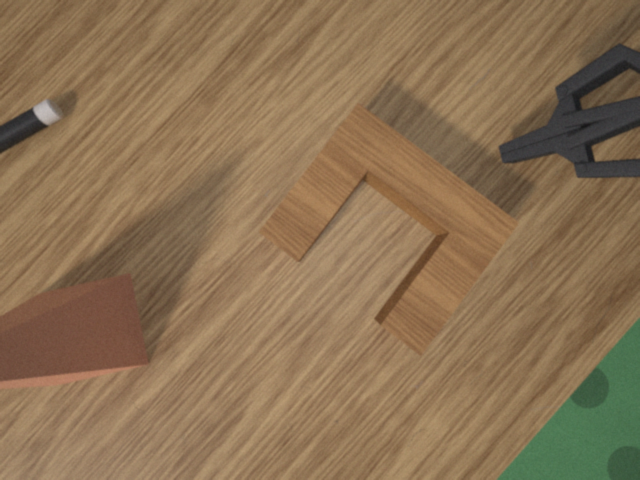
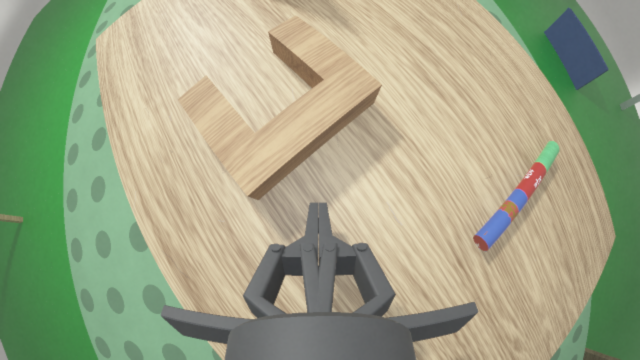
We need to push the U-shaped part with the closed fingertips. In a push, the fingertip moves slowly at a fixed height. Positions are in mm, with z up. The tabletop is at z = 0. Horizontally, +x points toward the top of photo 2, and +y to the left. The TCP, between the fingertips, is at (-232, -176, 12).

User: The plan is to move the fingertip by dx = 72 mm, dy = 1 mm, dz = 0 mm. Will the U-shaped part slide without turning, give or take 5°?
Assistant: No
